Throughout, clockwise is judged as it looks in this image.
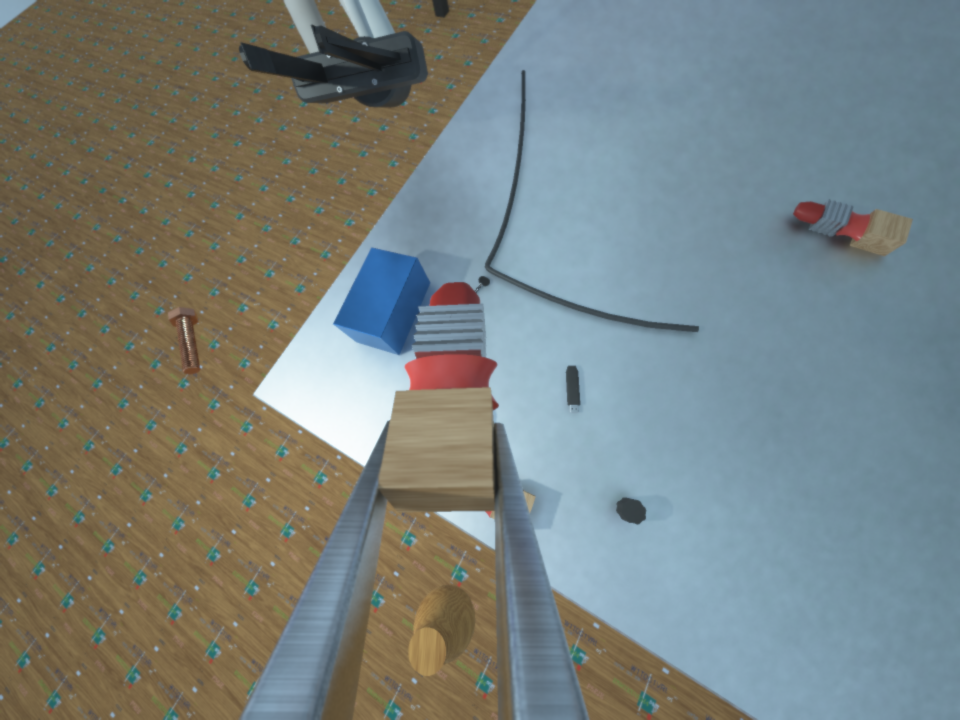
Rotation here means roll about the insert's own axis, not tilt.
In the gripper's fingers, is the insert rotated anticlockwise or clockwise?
anticlockwise
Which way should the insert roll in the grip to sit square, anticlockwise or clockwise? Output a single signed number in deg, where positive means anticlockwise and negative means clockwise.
-7
